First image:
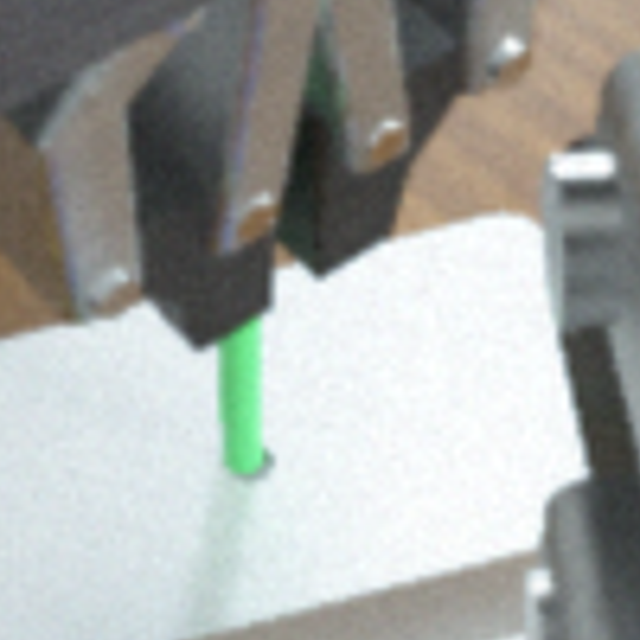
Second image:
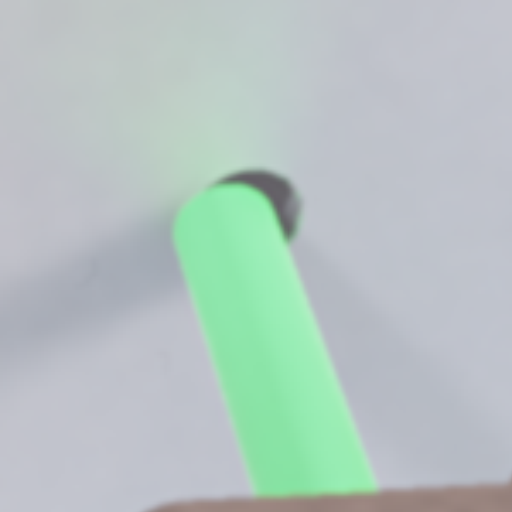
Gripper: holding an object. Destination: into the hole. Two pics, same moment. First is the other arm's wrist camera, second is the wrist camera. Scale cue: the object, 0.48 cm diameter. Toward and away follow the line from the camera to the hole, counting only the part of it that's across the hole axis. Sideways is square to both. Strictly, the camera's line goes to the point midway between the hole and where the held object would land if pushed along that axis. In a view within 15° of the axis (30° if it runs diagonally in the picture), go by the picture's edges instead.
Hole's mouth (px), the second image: (247, 218)
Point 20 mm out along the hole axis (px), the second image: (334, 458)
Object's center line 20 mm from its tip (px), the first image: (239, 349)
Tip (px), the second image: (223, 228)
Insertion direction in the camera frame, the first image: [0.05, 0.60, 0.80]
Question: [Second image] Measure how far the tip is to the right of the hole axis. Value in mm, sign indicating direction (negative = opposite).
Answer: -1.2
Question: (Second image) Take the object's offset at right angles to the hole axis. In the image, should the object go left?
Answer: No
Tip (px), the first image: (241, 456)
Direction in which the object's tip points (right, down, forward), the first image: [0.05, 0.60, 0.80]
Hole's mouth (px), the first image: (250, 461)
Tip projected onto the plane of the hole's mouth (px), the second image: (223, 226)
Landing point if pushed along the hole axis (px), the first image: (241, 457)
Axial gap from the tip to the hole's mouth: 0.1 mm
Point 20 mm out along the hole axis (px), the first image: (248, 355)
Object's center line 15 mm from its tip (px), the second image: (284, 402)
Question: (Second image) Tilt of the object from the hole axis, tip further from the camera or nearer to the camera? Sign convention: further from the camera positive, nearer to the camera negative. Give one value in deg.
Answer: 0
